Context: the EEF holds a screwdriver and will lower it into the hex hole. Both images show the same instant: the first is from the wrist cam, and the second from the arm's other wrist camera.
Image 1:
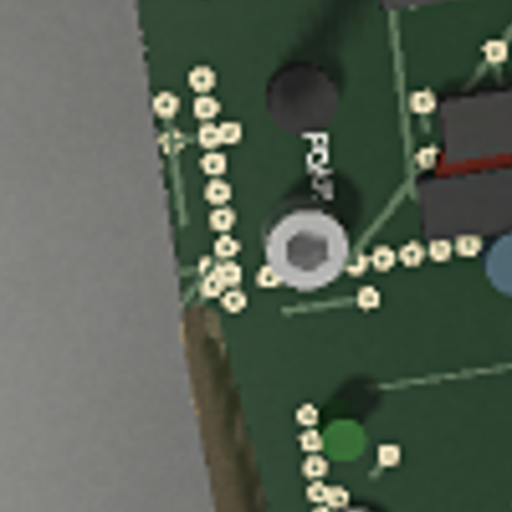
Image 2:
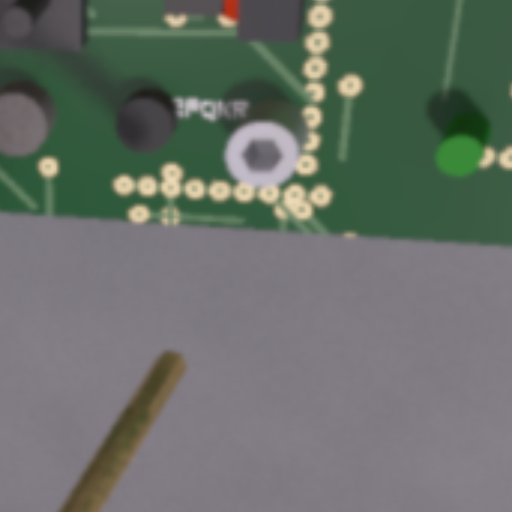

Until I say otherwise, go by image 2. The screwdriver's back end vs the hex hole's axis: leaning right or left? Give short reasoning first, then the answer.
Tip at (172, 362)
20 mm back along its center line: (97, 482)
If it were straight, that would be at (110, 484)
The difference has a component of 12.8 px left
At about 11.21 px/mm, that's 12.8 / 11.21 = 1.1 mm
Its back end leans asin(1.1 / 20) = 3° that way, so its tip points right
Final answer: Left

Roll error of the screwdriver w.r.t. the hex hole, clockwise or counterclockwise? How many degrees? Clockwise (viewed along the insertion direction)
Clockwise, 9°

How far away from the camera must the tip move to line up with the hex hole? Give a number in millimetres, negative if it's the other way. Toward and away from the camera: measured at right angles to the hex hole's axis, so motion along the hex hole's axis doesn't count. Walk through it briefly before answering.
Image 2: tip at (172, 362), hex hole at (261, 155)
Image 1: tip at (198, 322), hex hole at (307, 250)
Let g be the gap along the axis, d the offset away from image 2's camera, and s the offset to the right in image 2
s ≈ 1.3 mm
In image 2 it looks 20.1 mm out along the axis: 0.49 g + 0.87 d - 0.01 s = 20.1
In image 1 it looks 2.2 mm out along the axis: 0.31 g - 0.52 d + 0.8 s = 2.2
Solving: g = 21.9 mm, d = 10.8 mm
Final answer: -10.8
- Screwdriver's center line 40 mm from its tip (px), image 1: (237, 491)
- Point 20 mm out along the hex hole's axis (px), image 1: (335, 324)
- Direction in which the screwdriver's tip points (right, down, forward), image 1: [-0.02, -0.25, 0.97]
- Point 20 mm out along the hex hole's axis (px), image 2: (209, 257)
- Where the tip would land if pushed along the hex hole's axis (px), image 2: (229, 247)
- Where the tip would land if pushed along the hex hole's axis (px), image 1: (181, 241)

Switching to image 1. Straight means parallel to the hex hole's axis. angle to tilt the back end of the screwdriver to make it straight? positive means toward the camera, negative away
-3°
